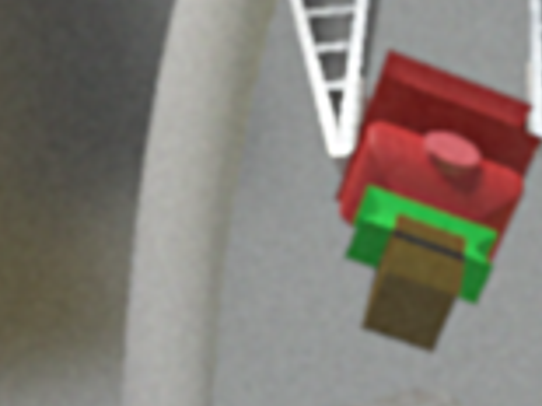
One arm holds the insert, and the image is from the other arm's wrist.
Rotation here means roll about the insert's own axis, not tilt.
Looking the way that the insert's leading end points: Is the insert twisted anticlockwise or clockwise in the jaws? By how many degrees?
28° anticlockwise
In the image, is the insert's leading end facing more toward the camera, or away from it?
toward
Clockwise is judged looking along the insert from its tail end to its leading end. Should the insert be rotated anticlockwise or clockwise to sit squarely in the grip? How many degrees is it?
28° clockwise
